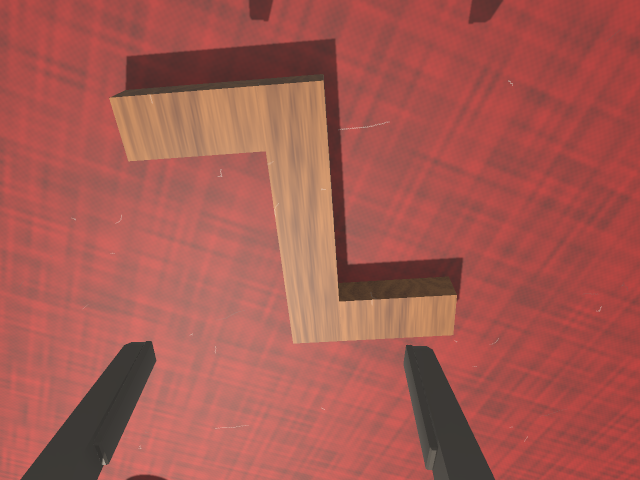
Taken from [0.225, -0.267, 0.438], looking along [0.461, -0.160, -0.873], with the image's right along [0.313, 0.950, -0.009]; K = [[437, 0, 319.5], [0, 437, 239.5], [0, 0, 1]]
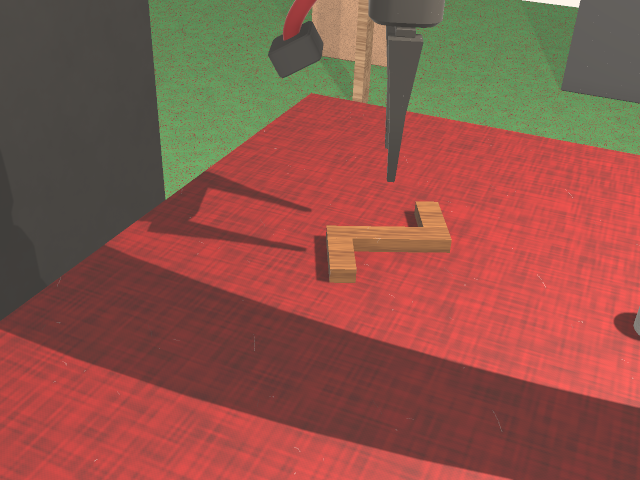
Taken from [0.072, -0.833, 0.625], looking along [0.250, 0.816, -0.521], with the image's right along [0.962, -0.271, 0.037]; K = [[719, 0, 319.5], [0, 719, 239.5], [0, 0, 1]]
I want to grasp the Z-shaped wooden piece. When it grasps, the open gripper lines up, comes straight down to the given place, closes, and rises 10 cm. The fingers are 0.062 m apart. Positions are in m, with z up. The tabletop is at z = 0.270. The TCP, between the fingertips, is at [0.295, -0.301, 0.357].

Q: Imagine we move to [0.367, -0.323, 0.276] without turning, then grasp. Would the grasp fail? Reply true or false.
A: true

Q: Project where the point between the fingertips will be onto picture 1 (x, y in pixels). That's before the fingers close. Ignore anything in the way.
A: [305, 349]

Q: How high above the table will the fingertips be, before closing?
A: 0.006 m
